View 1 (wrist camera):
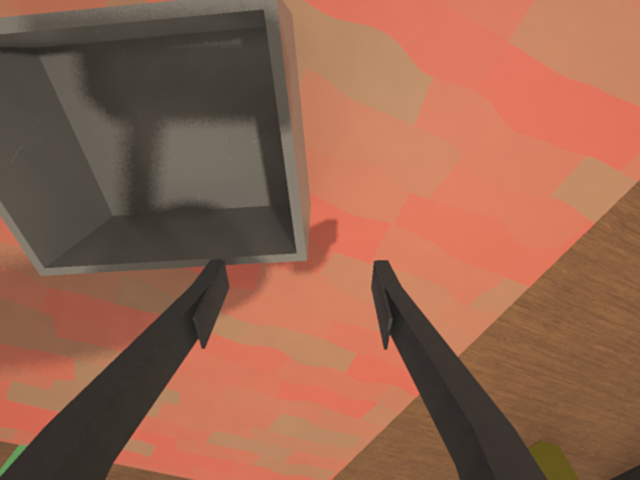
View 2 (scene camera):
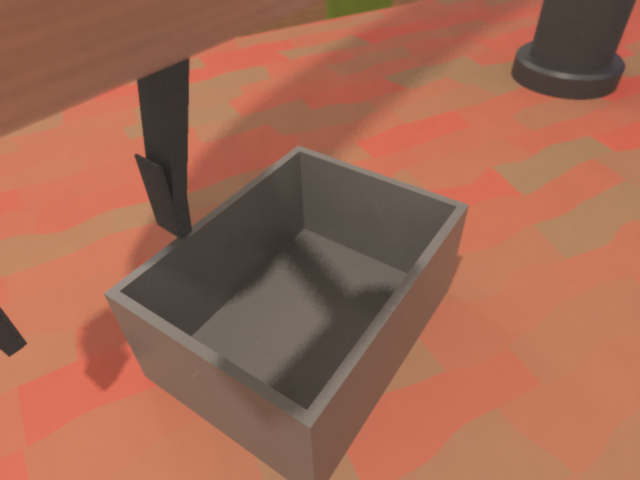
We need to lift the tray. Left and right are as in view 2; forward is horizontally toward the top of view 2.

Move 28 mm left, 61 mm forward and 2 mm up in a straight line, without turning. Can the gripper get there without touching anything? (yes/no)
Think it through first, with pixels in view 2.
Path of the gripper's tip: (100, 277) to (83, 179)
Height above the table: 58 mm to 61 mm
Nothing is in the way.
Answer: yes
